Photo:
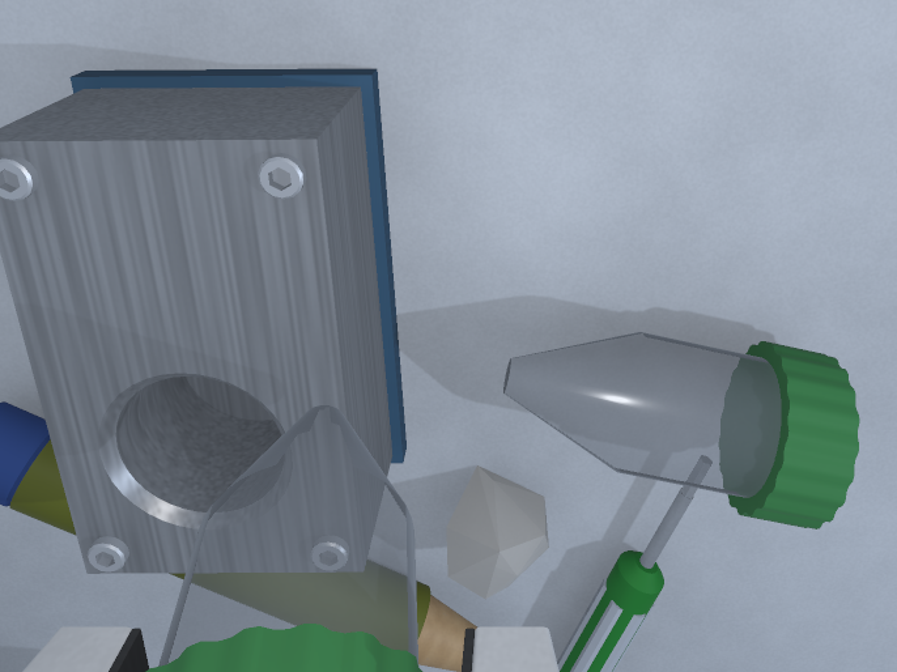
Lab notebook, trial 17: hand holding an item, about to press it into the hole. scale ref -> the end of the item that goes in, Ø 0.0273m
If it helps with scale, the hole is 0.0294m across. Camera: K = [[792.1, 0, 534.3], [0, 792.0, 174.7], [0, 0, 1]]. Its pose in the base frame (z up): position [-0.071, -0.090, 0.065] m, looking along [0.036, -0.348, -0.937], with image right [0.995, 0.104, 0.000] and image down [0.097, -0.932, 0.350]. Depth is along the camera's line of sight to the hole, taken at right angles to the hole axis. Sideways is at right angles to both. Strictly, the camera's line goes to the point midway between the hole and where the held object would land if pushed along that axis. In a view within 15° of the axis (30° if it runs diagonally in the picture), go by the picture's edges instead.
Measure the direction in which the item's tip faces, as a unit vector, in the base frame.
[-0.16, 0.00, -0.99]

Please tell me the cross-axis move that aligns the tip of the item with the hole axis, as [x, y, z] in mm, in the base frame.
[-23.9, -15.7, 0.0]

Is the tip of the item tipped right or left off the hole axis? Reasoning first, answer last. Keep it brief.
Tip at [323, 423]
30 mm back along its center line: [303, 580]
If it were straight, that would be at [262, 581]
The difference has a component of 36.9 px right
At about 8.16 px/mm, that's 36.9 / 8.16 = 4.5 mm
Its rear end leans asin(4.5 / 30) = 9° that way, so its tip points left
So: Left

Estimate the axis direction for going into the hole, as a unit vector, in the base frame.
[0.00, 0.00, -1.00]

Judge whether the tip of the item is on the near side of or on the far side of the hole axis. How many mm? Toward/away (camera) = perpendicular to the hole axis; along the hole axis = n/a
23.5 mm to the near side

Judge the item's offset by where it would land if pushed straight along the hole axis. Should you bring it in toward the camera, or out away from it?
Out away from it

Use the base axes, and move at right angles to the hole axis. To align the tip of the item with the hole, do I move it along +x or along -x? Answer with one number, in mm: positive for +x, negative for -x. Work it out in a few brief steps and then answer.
Move right ≈ -16.3 mm, along [0.93, -0.37, 0.00]
Move to the far side ≈ 23.5 mm, along [-0.37, -0.93, 0.00]
x: -16.3 × 0.93 + 23.5 × -0.37 = -23.9 mm
So: -23.9

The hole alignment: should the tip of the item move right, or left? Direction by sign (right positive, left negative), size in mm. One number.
-16.3

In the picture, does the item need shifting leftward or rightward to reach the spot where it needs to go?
It needs shifting leftward.
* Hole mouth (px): [196, 454]
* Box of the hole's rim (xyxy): [110, 384, 281, 520]
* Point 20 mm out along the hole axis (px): [142, 545]
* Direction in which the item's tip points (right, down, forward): [-0.16, -0.36, 0.92]
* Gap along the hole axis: 8.3 mm
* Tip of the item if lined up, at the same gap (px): [175, 489]
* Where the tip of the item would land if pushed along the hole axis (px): [336, 391]
